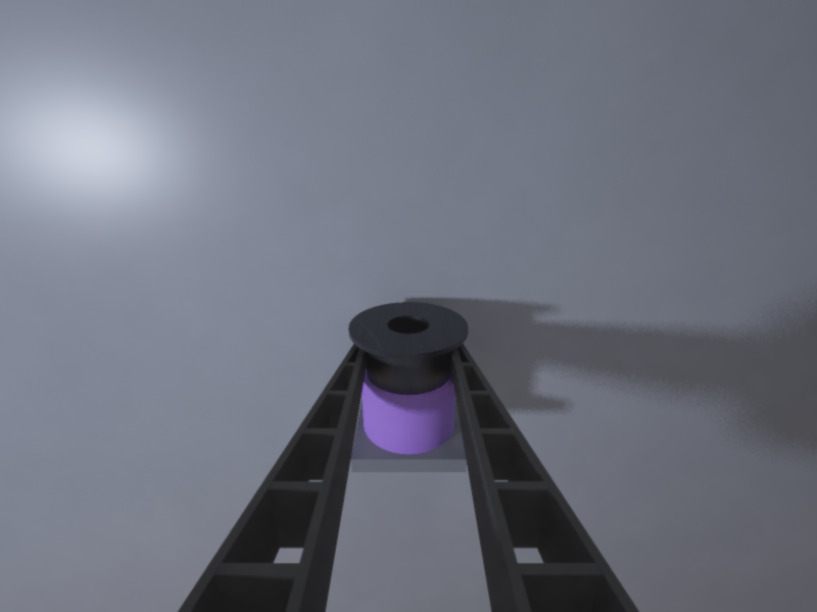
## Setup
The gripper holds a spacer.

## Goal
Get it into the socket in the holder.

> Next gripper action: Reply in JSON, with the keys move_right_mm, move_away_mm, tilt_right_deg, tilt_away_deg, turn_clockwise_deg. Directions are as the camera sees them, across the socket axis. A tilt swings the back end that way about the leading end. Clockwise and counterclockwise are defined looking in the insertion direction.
{"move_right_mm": 0.1, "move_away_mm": -0.1, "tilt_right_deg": 0, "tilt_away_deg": 0, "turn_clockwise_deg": 0}

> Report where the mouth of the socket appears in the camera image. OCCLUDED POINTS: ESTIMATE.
(408, 369)

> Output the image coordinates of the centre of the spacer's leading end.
(408, 369)

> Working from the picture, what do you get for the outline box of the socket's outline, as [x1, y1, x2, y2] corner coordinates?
[366, 349, 451, 394]

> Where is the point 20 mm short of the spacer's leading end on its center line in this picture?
(408, 324)

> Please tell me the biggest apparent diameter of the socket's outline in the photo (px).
85 px

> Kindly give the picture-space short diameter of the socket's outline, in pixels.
46 px

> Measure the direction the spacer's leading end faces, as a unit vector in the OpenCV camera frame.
[0.00, 0.92, 0.39]

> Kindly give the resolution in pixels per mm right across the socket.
2.5

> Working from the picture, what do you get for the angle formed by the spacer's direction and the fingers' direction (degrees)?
90°

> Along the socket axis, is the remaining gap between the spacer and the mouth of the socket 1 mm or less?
yes

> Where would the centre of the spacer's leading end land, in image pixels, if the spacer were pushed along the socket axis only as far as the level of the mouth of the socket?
(408, 369)

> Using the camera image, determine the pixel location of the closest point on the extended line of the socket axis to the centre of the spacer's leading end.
(408, 369)

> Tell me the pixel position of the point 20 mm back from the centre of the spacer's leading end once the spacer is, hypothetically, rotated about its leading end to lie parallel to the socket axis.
(408, 324)
